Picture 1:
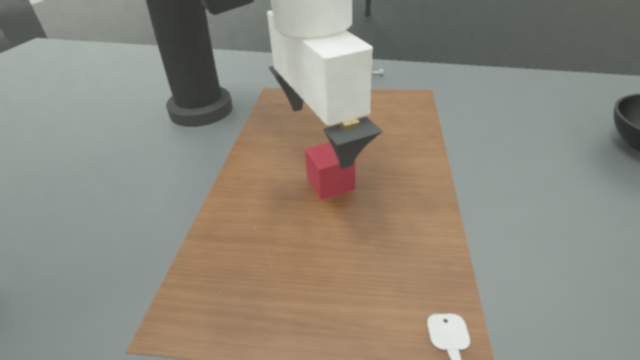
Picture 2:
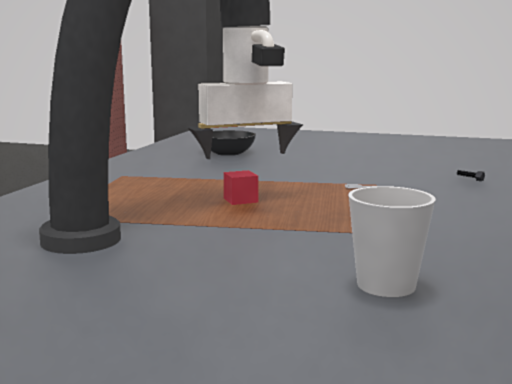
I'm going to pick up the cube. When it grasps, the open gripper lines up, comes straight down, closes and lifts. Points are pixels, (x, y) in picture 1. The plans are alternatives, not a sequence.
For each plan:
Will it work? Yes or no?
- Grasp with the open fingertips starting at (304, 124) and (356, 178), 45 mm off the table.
No
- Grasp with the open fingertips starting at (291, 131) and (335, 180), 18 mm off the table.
No
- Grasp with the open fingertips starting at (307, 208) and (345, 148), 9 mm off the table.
Yes
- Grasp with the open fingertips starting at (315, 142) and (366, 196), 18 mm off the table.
Yes
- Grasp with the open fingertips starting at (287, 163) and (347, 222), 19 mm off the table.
No
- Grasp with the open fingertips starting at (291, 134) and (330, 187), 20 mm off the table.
Yes
